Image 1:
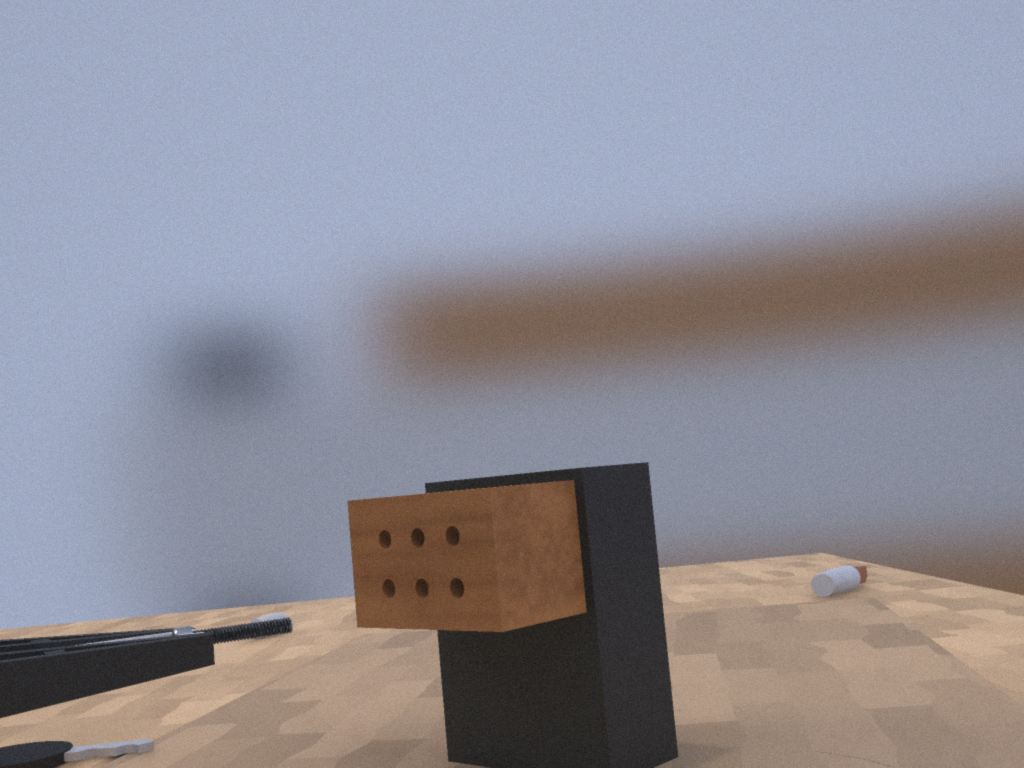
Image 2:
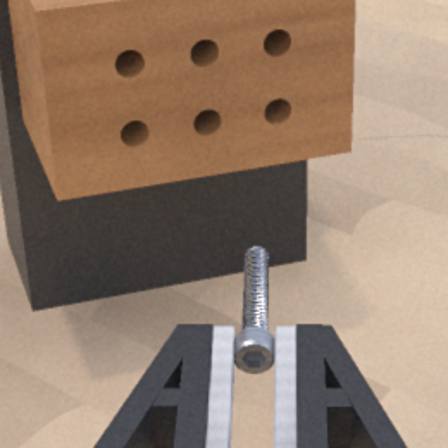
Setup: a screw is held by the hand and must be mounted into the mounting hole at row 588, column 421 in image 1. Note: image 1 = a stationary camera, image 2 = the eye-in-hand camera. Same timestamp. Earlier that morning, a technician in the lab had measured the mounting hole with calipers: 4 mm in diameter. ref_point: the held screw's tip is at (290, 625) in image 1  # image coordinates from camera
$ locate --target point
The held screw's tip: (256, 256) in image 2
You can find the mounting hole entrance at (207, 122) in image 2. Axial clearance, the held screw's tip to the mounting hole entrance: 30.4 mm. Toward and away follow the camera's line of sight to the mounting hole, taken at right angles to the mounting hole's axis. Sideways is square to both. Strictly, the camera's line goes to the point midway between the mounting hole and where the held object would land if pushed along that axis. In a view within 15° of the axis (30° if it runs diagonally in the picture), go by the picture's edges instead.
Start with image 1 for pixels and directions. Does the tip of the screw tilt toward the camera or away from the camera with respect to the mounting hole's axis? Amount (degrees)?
Toward, 18.7 deg
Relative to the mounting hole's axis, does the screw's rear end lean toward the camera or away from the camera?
Away
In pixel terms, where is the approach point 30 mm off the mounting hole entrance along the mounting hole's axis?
(300, 610)
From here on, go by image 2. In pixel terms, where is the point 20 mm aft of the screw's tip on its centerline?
(254, 354)
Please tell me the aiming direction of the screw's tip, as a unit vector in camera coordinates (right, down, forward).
[-0.02, -0.60, 0.80]
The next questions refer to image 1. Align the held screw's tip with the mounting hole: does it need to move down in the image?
No
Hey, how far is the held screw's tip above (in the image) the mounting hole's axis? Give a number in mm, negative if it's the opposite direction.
-2.4
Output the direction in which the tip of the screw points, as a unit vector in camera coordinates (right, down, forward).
[0.88, -0.04, 0.48]
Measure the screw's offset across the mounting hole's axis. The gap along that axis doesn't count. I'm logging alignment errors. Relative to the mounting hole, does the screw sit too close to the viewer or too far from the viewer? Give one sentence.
It sits too far from the viewer.
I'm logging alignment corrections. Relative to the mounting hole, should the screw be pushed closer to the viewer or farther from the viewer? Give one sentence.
It should be pushed closer to the viewer.
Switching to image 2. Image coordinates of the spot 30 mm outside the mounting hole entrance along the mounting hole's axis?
(277, 231)
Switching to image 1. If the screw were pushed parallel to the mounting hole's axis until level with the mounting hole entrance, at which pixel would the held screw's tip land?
(413, 601)
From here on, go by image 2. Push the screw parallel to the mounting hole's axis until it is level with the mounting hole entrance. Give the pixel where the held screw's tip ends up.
(188, 143)
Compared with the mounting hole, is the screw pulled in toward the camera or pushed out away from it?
Pushed out
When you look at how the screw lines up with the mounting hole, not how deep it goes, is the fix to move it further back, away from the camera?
No
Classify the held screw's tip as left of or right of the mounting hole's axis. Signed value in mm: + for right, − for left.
-3.7
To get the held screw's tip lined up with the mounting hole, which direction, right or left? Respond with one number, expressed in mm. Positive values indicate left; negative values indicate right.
-3.7
